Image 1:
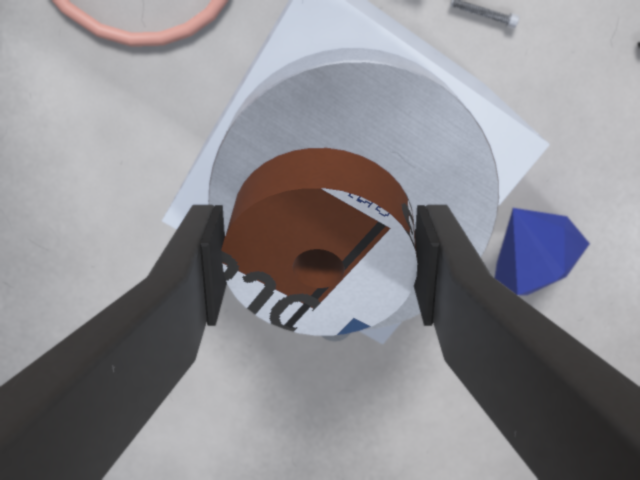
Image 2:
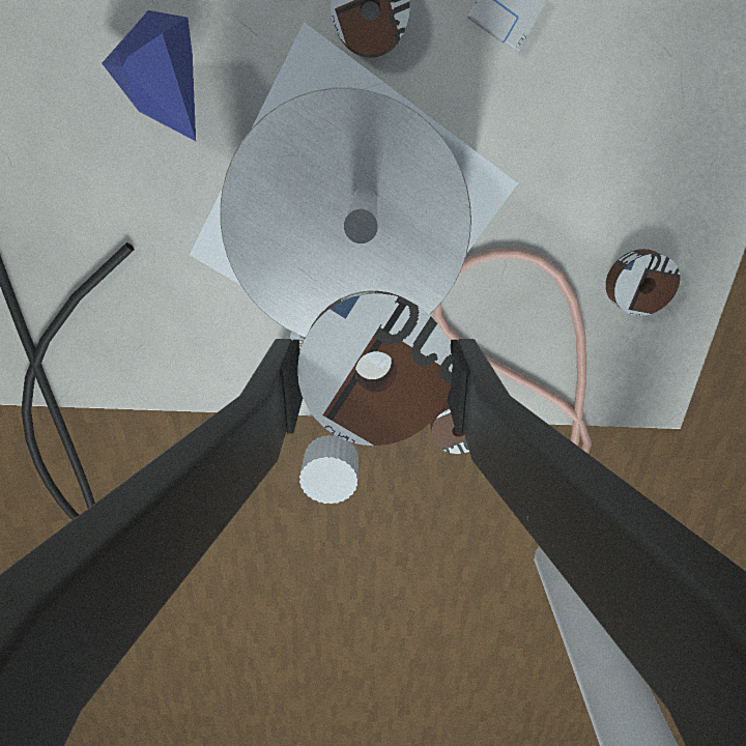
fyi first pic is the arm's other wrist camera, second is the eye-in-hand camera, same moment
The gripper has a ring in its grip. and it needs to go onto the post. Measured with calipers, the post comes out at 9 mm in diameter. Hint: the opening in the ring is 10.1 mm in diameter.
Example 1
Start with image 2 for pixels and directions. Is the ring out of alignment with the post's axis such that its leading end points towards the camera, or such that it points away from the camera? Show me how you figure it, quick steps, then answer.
If it were straight, the ring would be seen about 25° from end-on
It's seen about 12° from end-on
Its tail end leans 25 - 12 = 13° towards the camera, so its leading end points away from the camera
Answer: away
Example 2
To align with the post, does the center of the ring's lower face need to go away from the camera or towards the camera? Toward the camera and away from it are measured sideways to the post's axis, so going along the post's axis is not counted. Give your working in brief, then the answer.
Image 2: leading end at x=372, y=361, post at x=360, y=226
Image 1: leading end at x=322, y=224, post at x=334, y=326
Let g be the gap along the axis, d the offset away from image 2's camera, and s the offset to the right in image 2
s ≈ 4.9 mm
In image 2 it looks 34.3 mm out along the axis: 0.18 g + 0.98 d - 0.1 s = 34.3
In image 1 it looks -21.3 mm out along the axis: 0.55 g - 0.83 d - 0.08 s = -21.3
Solving: g = 12.2 mm, d = 33.3 mm
Answer: towards
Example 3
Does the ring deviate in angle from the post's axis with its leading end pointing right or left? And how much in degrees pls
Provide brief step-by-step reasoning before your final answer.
Leading end at x=372, y=361
10 mm back along its center line: x=375, y=368
If it were straight, that would be at x=372, y=377
The difference has a component of 2.1 px right
At about 3.95 px/mm, that's 2.1 / 3.95 = 0.5 mm
Its tail end leans asin(0.5 / 10) = 3° that way, so its leading end points left
Answer: left, 3°
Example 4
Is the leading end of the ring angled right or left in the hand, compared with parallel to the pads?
left
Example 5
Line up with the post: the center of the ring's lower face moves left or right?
left
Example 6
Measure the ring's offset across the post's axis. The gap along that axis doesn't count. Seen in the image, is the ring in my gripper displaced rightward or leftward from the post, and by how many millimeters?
Rightward, 4.9 mm
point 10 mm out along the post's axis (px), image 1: x=335, y=349
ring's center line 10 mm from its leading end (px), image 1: x=319, y=255
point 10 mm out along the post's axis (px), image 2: x=359, y=233
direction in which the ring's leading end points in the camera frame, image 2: [-0.06, -0.21, 0.98]
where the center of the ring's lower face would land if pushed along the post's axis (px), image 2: x=372, y=343
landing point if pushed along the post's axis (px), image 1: x=322, y=202
